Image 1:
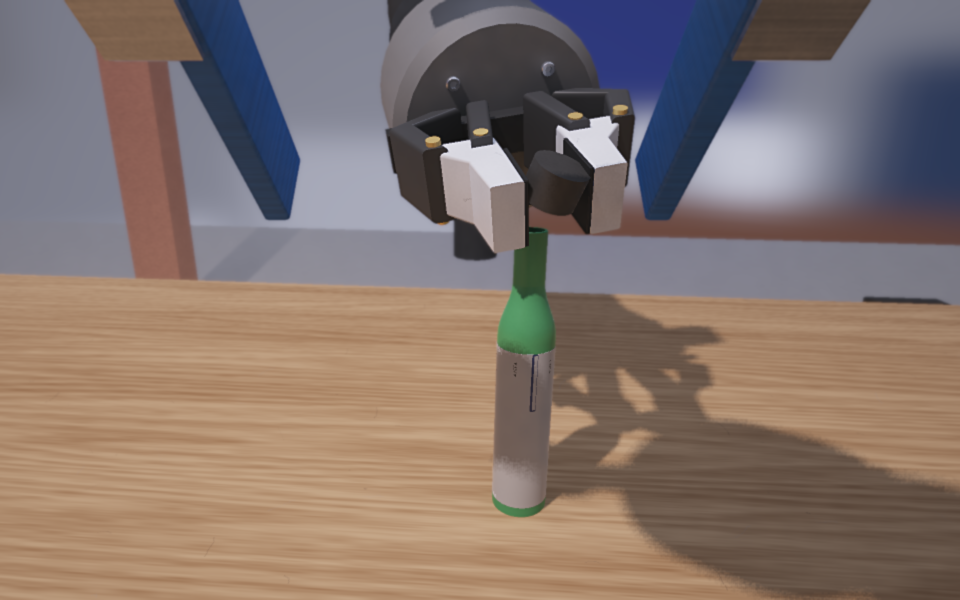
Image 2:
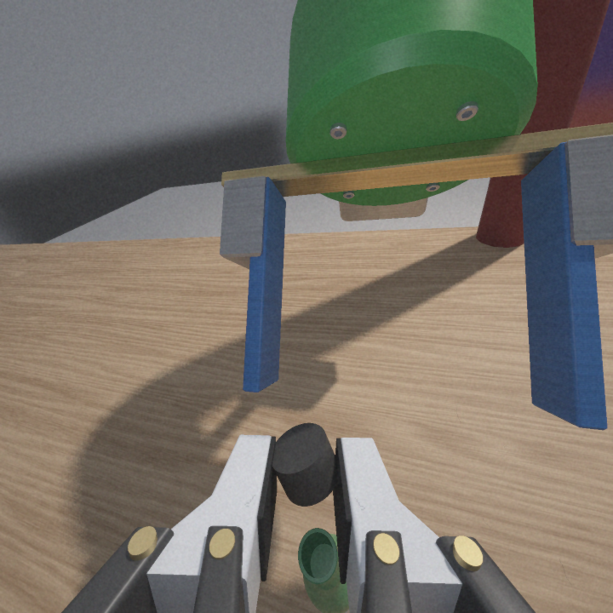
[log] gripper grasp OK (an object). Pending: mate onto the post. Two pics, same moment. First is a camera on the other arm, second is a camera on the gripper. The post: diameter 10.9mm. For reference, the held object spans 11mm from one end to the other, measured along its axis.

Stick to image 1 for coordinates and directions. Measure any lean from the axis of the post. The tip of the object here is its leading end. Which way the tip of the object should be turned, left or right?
It should be turned to the right.
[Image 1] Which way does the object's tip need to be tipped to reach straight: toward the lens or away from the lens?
Toward the lens, by 18.9°.
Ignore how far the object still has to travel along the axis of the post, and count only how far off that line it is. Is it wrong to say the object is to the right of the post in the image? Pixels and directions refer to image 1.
No
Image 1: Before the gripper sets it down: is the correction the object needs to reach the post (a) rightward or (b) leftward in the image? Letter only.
b
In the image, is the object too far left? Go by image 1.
No
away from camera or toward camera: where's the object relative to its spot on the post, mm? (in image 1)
toward camera, 14.0 mm
